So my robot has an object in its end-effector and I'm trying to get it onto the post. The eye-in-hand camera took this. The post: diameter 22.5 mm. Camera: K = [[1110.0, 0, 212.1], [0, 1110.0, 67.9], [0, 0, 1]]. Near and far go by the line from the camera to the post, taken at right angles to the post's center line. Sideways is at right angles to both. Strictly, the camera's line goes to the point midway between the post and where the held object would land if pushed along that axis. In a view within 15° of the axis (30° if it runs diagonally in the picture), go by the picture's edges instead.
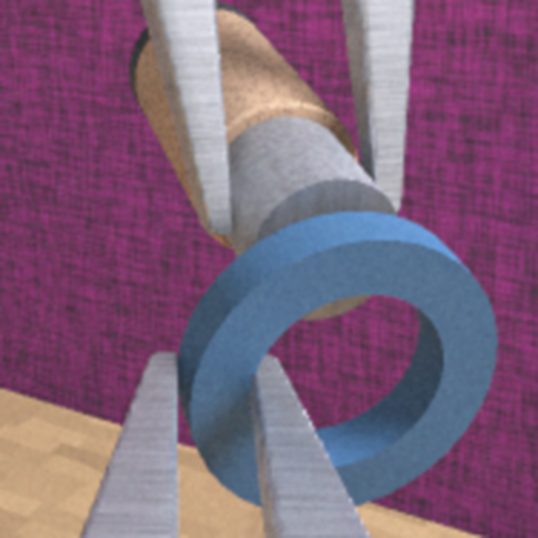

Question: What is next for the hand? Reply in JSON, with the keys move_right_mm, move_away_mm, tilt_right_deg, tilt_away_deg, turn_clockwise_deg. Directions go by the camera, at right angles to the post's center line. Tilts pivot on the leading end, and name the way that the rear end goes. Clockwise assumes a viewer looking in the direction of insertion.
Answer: {"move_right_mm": 7.4, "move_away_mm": -12.9, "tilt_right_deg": 0, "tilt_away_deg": 0, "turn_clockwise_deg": 0}

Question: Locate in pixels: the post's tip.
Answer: (326, 251)

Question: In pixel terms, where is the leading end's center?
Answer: (327, 348)

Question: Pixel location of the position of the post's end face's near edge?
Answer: (291, 194)

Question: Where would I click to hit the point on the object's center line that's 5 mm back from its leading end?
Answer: (340, 370)

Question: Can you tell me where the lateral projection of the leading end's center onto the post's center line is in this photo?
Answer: (332, 259)

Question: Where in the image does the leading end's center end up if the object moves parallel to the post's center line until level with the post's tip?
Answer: (322, 339)
